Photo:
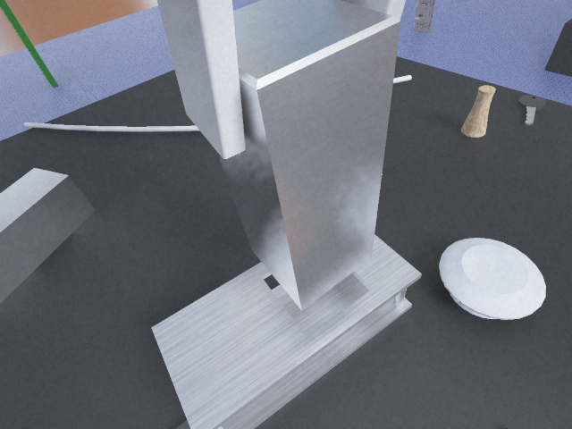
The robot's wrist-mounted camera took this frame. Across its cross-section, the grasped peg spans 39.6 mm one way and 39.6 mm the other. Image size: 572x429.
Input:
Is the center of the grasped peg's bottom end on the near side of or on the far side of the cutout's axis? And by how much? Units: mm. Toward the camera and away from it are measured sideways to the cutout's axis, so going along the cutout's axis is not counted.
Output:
0.7 mm to the near side

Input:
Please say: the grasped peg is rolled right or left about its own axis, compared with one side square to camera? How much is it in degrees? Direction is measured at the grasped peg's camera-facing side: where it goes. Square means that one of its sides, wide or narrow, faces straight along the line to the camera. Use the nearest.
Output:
32 degrees right

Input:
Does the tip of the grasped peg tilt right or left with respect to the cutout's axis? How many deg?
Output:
1 degree right
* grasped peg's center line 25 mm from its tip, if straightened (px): [305, 219]
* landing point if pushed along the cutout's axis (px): [312, 283]
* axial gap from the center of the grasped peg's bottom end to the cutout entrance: 25.0 mm

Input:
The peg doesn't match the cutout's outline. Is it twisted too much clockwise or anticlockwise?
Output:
anticlockwise

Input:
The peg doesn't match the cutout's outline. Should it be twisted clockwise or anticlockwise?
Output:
clockwise
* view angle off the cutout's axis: 32 degrees
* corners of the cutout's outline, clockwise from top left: [261, 276], [322, 239], [372, 289], [305, 336]
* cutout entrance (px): [314, 282]

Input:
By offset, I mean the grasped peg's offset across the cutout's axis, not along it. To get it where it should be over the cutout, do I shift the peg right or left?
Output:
right
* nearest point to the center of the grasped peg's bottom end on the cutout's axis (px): [311, 253]

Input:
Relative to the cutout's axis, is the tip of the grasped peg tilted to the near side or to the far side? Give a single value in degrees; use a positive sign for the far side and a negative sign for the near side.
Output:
+3

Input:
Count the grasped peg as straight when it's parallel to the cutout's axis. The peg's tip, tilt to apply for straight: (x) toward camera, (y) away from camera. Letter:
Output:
x
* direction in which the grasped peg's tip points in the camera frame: [0.12, 0.65, 0.75]
